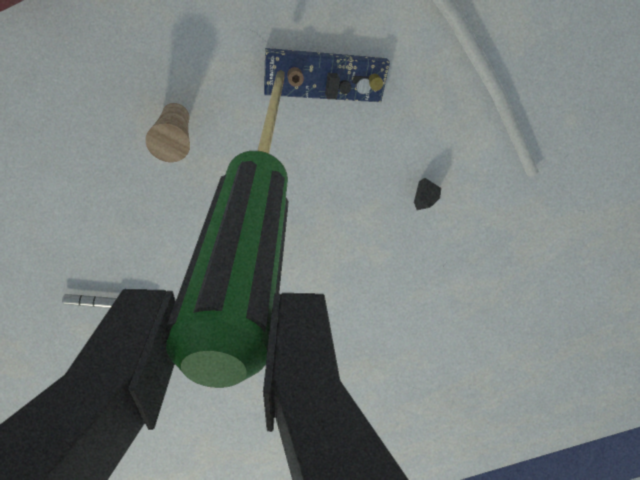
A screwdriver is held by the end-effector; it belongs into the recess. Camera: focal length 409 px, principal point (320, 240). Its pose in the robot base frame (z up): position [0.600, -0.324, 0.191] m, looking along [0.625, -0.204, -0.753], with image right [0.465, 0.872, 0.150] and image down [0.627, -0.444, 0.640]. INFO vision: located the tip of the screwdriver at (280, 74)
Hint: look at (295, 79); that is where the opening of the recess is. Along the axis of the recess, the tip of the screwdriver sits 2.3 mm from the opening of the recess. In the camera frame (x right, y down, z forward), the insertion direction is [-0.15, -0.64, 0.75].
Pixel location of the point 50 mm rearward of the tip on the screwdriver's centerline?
(269, 123)
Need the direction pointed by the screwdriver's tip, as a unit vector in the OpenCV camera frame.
[0.00, -0.63, 0.77]
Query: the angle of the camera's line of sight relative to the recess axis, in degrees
20 degrees
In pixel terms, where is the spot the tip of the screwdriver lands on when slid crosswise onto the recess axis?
(296, 80)
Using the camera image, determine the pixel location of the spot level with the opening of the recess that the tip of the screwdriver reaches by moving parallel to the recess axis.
(280, 72)
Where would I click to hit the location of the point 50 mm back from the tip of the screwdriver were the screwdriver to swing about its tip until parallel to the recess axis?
(292, 125)
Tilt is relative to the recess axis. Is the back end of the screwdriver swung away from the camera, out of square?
No
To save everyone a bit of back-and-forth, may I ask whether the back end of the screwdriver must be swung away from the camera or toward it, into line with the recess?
Away
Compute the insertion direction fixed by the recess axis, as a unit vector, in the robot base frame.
[0.00, 0.00, -1.00]
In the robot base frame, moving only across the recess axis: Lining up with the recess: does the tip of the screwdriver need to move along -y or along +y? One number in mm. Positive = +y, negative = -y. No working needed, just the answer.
4
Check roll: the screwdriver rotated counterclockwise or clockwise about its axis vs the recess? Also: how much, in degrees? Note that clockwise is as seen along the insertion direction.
Hard to tell from this view: probably between 1 degree clockwise and 28 degrees counterclockwise. A closer look or another angle would help.
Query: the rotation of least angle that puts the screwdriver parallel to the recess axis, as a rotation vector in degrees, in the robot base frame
[-7, 5, 0]
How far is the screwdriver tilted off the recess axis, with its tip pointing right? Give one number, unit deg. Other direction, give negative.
8
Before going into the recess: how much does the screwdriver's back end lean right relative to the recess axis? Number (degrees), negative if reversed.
-8
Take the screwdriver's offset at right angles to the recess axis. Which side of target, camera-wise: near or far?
Near.
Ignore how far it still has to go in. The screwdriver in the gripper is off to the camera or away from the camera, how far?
To the camera, 4 mm.
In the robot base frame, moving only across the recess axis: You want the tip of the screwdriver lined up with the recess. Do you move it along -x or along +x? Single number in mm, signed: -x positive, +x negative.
-6
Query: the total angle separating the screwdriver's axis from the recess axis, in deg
9 degrees
